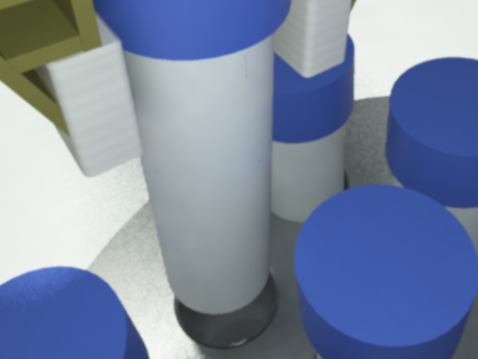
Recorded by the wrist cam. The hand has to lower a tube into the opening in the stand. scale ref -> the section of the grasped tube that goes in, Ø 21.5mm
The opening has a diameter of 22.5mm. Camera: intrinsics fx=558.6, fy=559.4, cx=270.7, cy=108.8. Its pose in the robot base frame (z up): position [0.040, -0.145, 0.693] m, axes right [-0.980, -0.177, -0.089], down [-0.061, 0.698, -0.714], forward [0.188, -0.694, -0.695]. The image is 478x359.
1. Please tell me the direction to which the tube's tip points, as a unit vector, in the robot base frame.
[0.10, 0.03, -0.99]
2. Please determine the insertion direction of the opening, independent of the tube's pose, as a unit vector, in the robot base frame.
[0.00, 0.00, -1.00]
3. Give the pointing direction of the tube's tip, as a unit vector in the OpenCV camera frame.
[-0.01, 0.73, 0.69]
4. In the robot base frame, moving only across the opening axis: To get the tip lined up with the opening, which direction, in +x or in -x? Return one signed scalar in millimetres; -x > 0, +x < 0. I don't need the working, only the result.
0.0
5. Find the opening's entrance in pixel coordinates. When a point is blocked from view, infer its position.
(226, 295)
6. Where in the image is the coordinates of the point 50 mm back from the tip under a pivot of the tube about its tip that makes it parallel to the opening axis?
(166, 92)
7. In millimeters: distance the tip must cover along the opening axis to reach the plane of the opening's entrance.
12.0 mm
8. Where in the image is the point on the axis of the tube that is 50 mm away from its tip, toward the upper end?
(200, 87)
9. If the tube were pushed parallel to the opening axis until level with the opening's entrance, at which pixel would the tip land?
(226, 295)
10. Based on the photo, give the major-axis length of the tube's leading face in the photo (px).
93 px
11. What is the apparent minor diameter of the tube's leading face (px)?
81 px
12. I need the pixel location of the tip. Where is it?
(218, 267)
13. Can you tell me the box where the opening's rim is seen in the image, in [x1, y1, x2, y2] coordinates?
[177, 251, 276, 344]
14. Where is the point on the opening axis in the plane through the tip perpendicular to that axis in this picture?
(218, 267)
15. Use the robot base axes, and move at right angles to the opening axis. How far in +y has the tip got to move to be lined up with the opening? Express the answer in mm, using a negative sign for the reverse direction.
0.0
